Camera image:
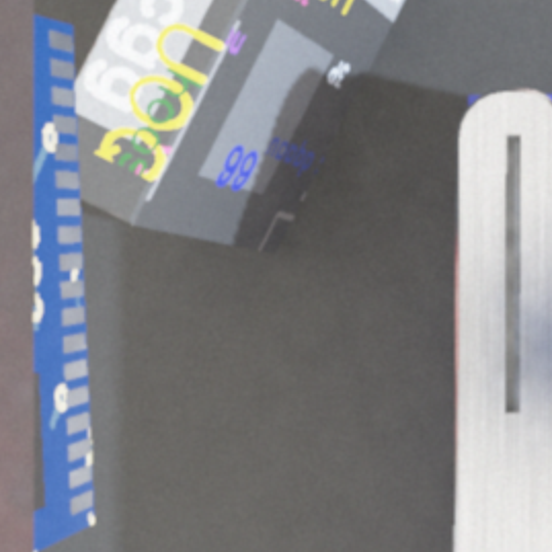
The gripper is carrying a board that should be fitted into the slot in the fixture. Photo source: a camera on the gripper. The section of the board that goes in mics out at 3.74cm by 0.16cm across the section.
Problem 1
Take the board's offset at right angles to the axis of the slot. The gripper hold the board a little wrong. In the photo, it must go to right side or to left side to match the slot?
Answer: Right side
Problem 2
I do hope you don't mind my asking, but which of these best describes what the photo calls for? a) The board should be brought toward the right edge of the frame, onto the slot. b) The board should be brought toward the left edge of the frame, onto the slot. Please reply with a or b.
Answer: a
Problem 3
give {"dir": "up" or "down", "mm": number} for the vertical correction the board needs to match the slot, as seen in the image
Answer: {"dir": "up", "mm": 5.6}
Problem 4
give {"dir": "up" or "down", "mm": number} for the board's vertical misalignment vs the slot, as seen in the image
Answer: {"dir": "down", "mm": 5.6}
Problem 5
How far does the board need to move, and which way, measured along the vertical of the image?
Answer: 5.6 mm toward the top
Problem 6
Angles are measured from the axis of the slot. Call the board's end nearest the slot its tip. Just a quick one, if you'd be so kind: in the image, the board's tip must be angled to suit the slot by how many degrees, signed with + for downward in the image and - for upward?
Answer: +6°
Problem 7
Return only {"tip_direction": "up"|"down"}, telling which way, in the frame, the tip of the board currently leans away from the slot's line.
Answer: {"tip_direction": "up"}
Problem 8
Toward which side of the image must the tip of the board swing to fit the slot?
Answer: Right
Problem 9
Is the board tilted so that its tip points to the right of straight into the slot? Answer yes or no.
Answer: no
